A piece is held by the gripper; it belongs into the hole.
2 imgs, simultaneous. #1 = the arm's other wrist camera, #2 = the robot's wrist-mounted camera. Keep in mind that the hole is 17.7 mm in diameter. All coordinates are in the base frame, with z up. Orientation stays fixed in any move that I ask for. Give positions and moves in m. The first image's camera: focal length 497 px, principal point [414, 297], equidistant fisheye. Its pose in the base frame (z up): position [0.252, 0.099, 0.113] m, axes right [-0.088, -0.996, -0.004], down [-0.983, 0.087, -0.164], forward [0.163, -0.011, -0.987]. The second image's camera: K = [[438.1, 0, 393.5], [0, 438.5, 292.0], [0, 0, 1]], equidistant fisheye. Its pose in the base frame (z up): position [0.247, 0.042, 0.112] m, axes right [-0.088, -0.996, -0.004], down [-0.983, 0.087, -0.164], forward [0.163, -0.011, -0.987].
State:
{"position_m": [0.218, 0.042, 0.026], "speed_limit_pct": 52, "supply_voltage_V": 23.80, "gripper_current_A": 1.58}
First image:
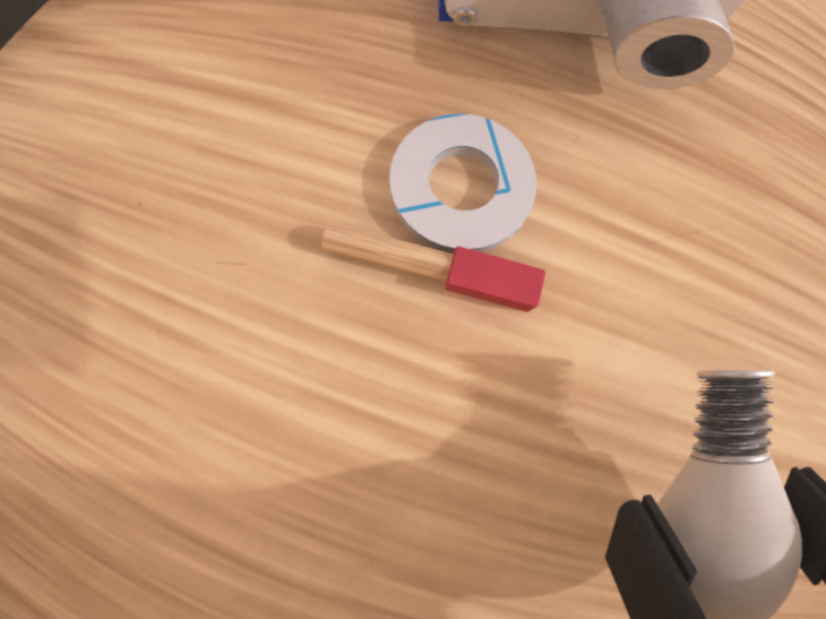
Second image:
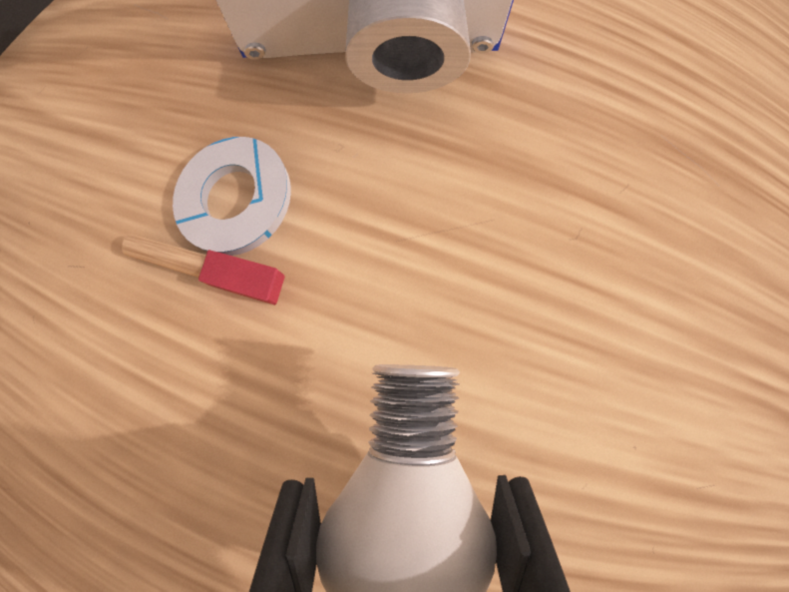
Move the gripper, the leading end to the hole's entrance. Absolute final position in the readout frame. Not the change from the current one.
[0.290, 0.036, 0.023]
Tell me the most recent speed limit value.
52%
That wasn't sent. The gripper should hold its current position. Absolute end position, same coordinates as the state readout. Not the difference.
[0.218, 0.042, 0.026]
